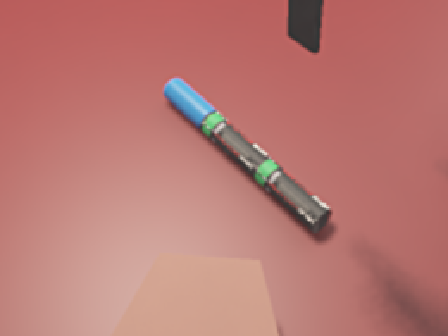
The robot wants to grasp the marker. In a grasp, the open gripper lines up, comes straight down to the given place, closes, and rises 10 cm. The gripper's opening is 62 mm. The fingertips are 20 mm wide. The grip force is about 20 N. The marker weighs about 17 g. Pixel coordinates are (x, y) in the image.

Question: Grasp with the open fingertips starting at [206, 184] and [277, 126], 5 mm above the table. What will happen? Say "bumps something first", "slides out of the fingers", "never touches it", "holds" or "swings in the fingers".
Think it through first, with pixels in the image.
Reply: Way in: clear.
The fingers overlap it by 11 mm from their tips.
Width at the pads: 16 mm
Once gripped, the pads press on it head-on.
Weight: about 17 g
Center of mass: [239, 147], 4 mm horizontally from the middle of where it's gripped
The pads can hold that.
Answer: holds
